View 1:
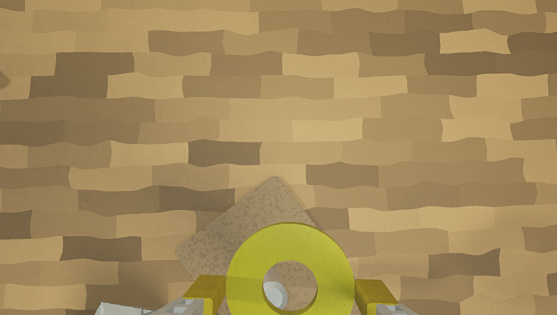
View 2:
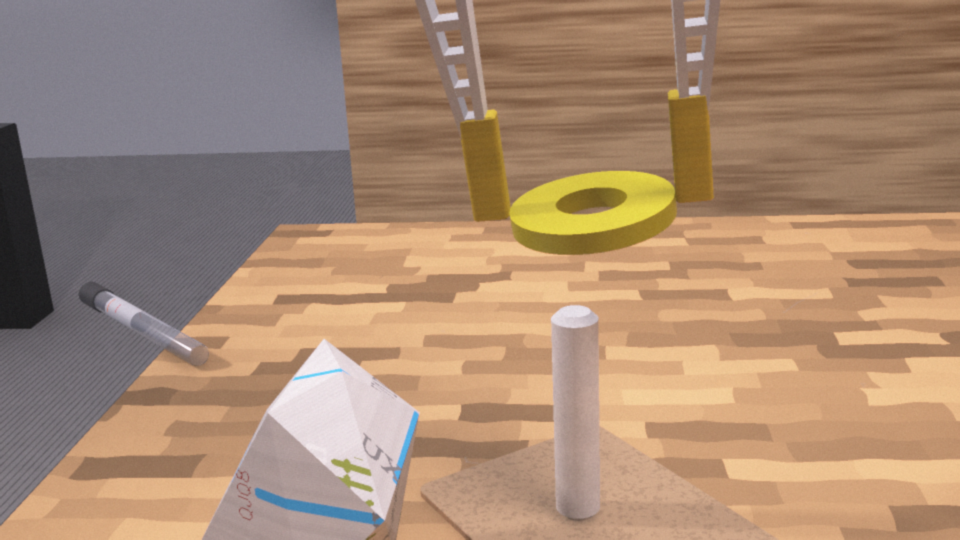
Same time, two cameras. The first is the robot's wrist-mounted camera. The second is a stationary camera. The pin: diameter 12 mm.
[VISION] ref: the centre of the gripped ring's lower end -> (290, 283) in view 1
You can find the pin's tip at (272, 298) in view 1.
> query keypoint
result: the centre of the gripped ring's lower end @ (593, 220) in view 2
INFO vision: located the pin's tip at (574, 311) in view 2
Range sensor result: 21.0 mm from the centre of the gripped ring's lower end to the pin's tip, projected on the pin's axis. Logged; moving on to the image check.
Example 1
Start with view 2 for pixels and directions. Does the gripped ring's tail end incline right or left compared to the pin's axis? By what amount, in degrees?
7° left
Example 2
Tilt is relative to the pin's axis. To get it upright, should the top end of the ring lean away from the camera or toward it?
away
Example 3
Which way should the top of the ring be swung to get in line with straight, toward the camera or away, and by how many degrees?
Away from the camera, 5°
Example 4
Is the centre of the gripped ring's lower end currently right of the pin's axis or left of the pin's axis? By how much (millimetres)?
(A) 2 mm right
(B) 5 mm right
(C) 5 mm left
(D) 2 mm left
B
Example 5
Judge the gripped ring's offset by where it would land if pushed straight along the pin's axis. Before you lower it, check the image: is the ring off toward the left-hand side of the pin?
No
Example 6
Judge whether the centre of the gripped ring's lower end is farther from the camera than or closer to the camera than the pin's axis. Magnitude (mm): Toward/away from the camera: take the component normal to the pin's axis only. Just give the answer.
9 mm farther
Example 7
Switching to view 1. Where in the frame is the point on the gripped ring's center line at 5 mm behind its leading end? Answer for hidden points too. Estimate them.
(289, 287)
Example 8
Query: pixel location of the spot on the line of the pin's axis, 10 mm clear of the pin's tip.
(273, 304)
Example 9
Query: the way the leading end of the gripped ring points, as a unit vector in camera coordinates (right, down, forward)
[0.06, 0.02, 1.00]
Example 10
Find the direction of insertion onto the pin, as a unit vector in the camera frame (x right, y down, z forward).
[-0.06, 0.11, 0.99]
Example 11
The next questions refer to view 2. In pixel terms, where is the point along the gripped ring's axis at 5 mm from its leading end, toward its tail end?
(591, 202)
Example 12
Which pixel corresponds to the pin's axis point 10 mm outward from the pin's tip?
(573, 273)
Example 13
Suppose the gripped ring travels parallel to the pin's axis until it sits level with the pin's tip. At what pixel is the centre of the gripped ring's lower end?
(594, 298)
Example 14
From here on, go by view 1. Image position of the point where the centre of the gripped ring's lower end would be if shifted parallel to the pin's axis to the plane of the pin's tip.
(285, 274)
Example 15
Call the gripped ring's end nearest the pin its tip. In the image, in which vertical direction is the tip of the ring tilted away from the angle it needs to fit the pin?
Up
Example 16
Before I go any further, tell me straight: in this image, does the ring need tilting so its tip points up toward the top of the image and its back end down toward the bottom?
No
